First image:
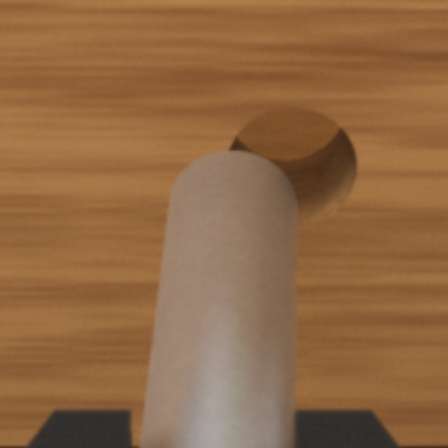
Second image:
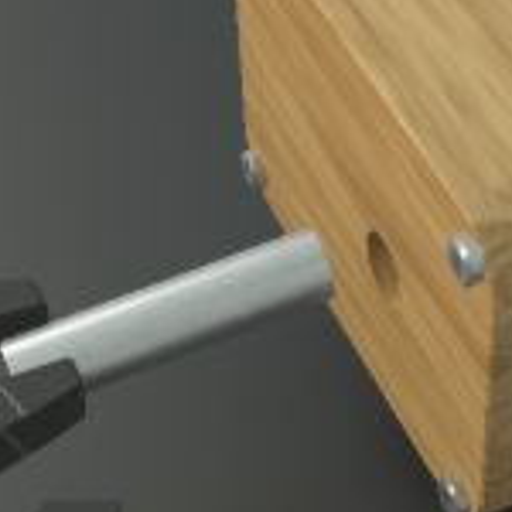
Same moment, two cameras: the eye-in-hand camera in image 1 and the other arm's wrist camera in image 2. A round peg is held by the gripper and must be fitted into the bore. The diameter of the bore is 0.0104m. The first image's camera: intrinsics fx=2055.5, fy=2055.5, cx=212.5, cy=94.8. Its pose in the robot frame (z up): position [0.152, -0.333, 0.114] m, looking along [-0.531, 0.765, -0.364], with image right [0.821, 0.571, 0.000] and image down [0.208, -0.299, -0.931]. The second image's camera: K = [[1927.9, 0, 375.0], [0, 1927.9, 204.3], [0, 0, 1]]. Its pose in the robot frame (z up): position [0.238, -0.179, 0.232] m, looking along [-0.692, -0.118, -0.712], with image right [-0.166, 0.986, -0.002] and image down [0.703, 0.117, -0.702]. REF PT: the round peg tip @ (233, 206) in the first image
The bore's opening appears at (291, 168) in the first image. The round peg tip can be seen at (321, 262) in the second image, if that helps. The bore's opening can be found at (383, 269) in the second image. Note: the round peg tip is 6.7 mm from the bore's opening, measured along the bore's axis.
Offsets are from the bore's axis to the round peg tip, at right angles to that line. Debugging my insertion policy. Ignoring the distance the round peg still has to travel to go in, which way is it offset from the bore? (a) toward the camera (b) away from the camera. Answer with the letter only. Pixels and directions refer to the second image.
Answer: b
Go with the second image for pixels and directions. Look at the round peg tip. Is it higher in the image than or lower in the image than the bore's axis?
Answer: Higher
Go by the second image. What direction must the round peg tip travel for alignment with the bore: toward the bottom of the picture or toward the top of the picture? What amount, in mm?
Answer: Down, 3.4 mm
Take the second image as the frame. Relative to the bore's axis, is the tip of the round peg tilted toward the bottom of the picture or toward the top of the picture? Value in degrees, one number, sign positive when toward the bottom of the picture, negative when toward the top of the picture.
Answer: -2
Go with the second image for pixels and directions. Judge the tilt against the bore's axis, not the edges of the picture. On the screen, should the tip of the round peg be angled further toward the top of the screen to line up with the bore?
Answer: No
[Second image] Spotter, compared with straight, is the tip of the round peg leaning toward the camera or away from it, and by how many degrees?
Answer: Toward the camera, 6°
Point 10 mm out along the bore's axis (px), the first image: (296, 221)
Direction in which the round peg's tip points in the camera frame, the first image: [0.04, -0.45, 0.89]
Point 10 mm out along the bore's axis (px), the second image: (312, 293)
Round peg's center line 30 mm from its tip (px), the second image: (101, 345)
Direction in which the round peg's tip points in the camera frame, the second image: [0.92, -0.34, 0.20]
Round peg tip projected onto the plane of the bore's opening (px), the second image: (368, 246)
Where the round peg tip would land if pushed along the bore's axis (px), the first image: (232, 171)
